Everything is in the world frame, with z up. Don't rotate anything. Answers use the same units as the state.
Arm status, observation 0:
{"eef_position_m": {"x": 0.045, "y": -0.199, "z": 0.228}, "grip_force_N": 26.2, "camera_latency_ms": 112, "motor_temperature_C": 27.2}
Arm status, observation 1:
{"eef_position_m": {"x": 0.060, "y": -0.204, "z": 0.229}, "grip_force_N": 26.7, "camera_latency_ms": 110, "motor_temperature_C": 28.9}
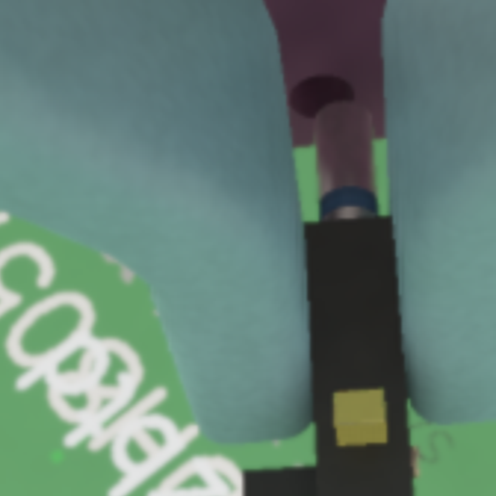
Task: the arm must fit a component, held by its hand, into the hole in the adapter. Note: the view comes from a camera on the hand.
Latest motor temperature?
28.9 C

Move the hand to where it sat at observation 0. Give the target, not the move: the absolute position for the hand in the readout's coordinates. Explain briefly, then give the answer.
Now at {"x": 0.060, "y": -0.204, "z": 0.229}
Move by {"x": -0.015, "y": 0.005, "z": -0.001}
x: 0.060 - 0.015 = 0.045
y: -0.204 + 0.005 = -0.199
z: 0.229 - 0.001 = 0.228
So: {"x": 0.045, "y": -0.199, "z": 0.228}
